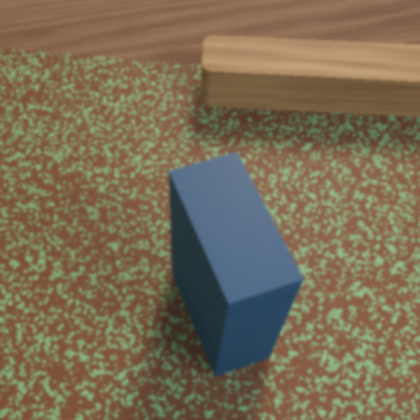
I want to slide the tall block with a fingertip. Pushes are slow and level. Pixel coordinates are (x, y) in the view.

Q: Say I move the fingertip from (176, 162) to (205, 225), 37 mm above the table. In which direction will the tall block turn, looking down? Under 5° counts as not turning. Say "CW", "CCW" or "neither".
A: neither
